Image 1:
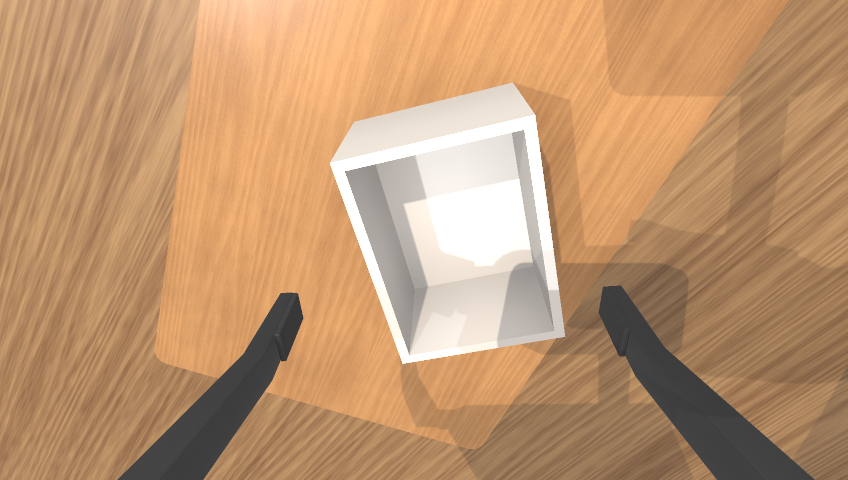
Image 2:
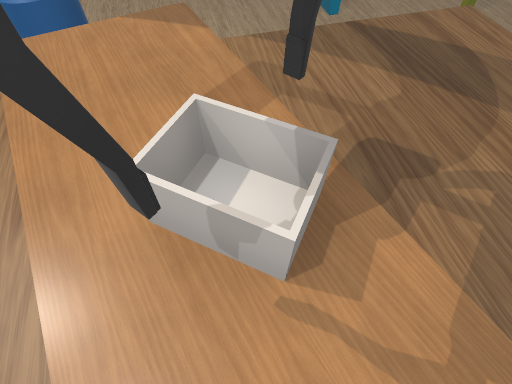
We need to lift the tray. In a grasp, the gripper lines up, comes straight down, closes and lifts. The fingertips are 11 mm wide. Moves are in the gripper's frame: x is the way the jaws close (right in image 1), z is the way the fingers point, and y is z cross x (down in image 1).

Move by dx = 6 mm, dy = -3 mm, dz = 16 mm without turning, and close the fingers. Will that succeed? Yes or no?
No

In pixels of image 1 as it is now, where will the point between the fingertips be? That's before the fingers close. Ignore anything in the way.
[465, 269]

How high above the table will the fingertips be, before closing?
59 mm

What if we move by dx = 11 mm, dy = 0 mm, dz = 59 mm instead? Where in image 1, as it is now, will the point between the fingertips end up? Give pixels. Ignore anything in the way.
[470, 221]

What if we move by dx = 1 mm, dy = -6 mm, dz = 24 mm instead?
[449, 251]

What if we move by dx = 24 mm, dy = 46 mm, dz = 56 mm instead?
[498, 307]

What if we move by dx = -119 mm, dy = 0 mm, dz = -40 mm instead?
[14, 400]
